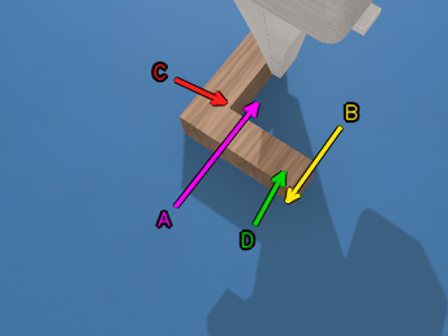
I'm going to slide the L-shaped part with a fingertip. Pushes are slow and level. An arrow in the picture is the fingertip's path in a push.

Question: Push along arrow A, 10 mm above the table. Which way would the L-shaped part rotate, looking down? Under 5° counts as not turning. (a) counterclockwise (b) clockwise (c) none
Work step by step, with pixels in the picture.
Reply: The push goes from (176, 205) to (256, 104).
In the picture, it goes mostly up.
The center of mass is at (246, 115).
The push's line passes through the center of mass.
Pushing up, through the center of mass, slides it with almost no turn.
Answer: c
